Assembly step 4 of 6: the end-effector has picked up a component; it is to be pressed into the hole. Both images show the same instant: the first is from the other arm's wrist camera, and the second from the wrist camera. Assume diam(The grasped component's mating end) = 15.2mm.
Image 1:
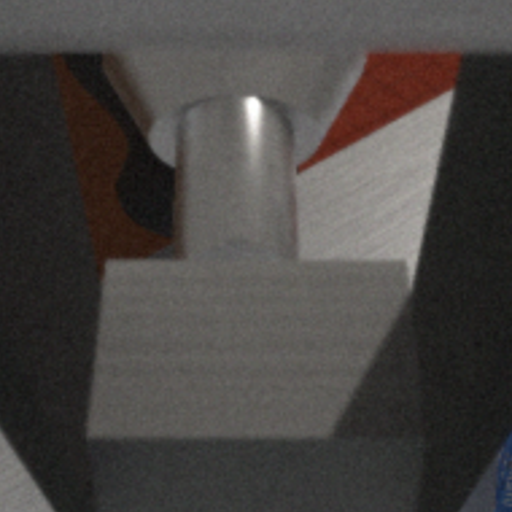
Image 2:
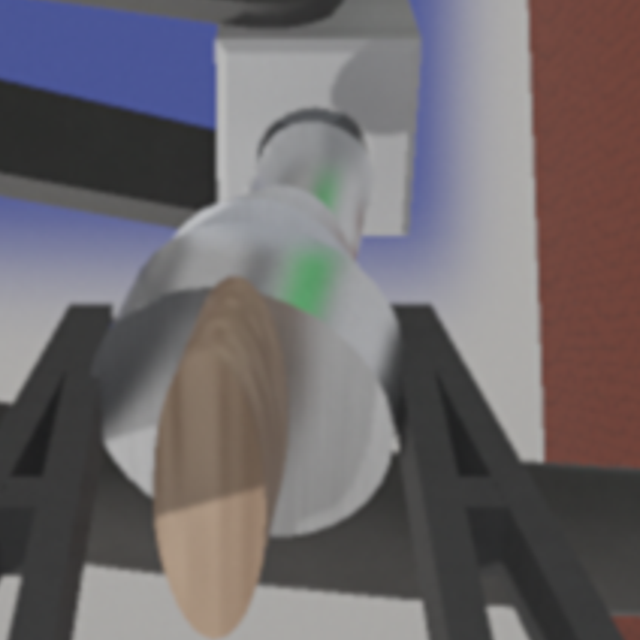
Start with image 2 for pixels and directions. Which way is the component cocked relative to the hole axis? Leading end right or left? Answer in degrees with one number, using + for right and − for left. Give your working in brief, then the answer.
Leading end at (317, 170)
50 mm back along its center line: (230, 439)
If it were straight, that would be at (346, 456)
The difference has a component of 114.0 px left
At about 10.81 px/mm, that's 114.0 / 10.81 = 10.5 mm
Its tail end leans asin(10.5 / 50) = 12° that way, so its leading end points right
So: 12
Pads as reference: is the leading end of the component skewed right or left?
right
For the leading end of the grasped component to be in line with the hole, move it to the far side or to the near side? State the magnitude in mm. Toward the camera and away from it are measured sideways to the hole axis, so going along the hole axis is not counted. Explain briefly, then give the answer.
Image 2: leading end at (317, 170), hole at (314, 158)
Image 1: leading end at (236, 282), hole at (273, 344)
Let g be the gap along the axis, d the offset away from image 2's camera, and s the offset to the right in image 2
s ≈ 0.2 mm
In image 2 it looks 1.7 mm out along the axis: 0.51 g + 0.86 d = 1.7
In image 1 it looks 7.5 mm out along the axis: 0.69 g - 0.09 d - 0.71 s = 7.5
Solving: g = 10.5 mm, d = -4.3 mm
So: far side, 4.3 mm
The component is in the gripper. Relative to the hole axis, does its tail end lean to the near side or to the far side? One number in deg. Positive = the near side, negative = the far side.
2
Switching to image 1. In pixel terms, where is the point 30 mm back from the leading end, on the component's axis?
(234, 94)
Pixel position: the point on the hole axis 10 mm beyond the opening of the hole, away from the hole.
(272, 286)
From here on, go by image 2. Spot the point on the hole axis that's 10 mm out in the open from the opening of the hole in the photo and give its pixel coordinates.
(318, 196)
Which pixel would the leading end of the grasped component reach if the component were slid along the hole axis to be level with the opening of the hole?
(313, 131)
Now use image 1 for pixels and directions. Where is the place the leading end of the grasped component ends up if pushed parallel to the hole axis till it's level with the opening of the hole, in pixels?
(235, 342)
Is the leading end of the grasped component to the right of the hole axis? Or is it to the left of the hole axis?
left
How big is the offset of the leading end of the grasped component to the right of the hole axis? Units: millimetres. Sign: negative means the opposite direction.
-4.3
